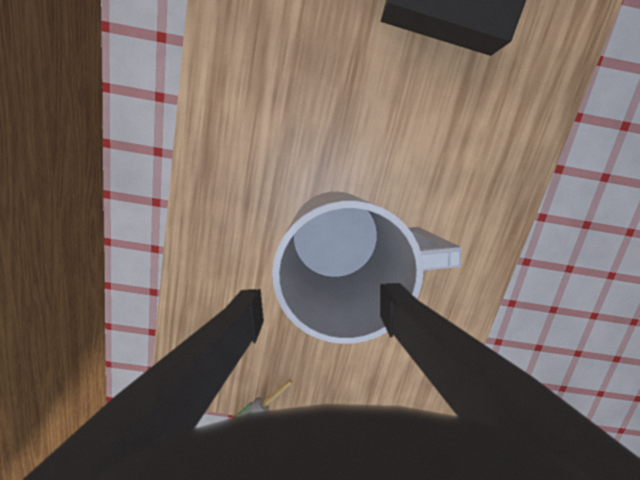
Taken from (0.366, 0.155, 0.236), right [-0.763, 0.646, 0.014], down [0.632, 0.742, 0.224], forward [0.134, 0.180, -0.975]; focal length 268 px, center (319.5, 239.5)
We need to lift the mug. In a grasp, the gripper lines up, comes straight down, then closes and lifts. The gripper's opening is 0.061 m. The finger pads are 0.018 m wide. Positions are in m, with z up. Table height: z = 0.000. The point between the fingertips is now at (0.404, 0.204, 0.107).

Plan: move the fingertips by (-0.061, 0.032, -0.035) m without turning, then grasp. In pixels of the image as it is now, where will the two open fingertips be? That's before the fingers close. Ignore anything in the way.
(378, 257) and (473, 253)

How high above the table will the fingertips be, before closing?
0.072 m

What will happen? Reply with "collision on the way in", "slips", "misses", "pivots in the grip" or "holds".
holds
